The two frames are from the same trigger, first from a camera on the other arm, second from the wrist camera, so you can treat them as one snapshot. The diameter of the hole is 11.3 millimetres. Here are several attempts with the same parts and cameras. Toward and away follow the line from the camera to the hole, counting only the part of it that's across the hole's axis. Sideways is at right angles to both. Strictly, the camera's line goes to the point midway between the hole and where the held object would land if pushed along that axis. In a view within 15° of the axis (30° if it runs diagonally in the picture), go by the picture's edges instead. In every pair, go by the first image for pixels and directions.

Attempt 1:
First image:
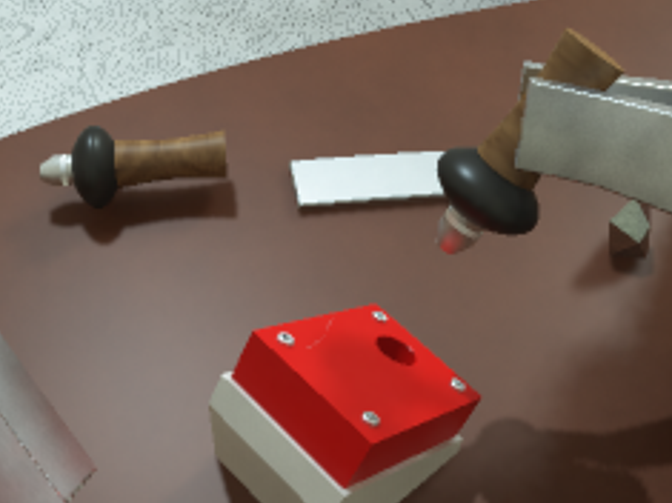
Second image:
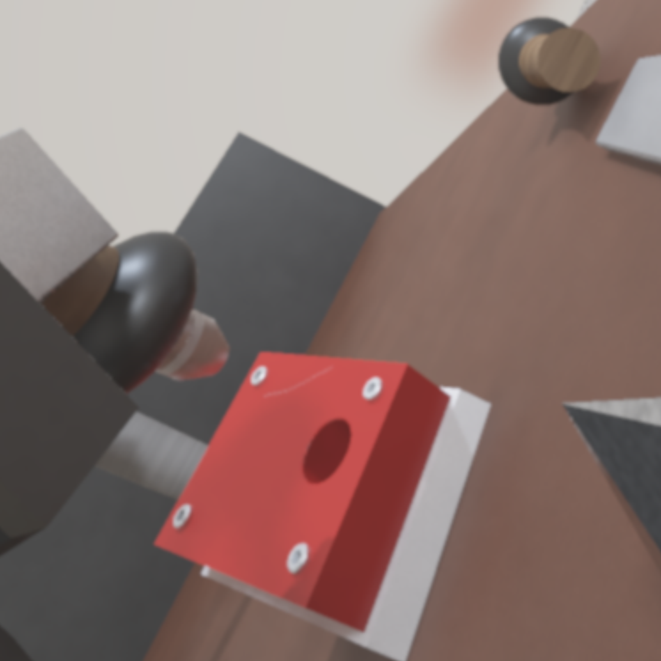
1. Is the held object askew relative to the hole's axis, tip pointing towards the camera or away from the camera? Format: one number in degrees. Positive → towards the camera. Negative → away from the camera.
-1
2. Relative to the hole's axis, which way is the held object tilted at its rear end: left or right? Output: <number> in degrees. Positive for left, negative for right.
-6
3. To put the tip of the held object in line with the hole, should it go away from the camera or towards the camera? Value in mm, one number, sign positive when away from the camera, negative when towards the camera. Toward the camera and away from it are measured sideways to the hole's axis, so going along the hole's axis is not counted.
-2.2
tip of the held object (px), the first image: [445, 247]
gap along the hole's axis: 29.1 mm

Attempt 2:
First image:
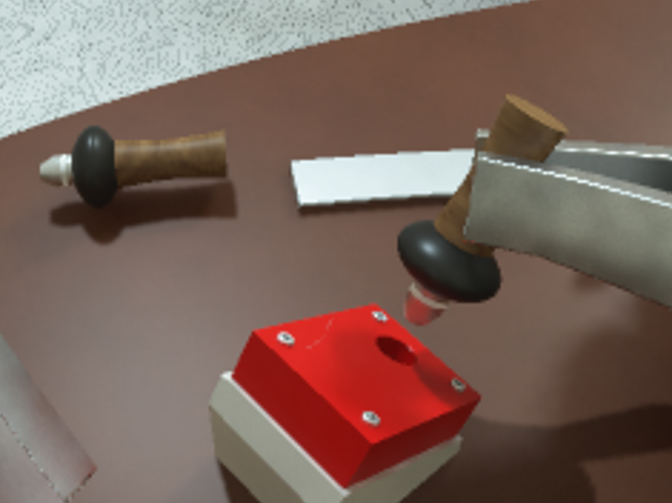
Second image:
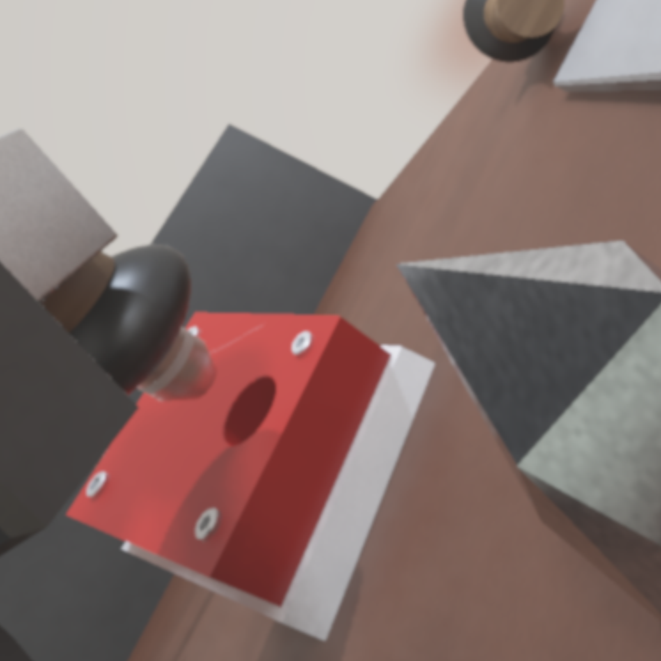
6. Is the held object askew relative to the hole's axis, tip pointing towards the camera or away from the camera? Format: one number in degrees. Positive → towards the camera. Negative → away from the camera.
0
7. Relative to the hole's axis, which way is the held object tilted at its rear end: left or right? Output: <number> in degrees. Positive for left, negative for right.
0
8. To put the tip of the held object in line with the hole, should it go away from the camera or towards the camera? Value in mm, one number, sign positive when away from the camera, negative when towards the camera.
0.0
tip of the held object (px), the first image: [414, 319]
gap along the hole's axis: 9.7 mm

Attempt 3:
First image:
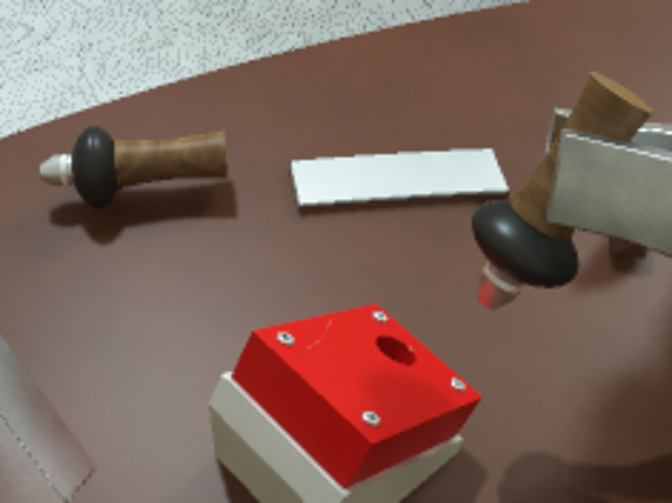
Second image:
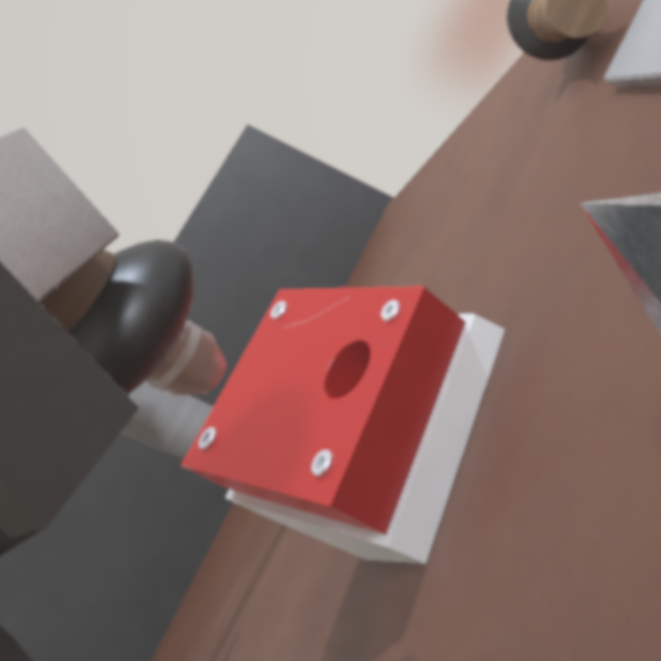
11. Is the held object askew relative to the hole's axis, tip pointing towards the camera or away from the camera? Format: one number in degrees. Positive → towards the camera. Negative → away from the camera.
-3
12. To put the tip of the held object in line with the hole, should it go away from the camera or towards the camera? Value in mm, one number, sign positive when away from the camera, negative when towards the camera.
2.5
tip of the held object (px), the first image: [487, 302]
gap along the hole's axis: 24.4 mm
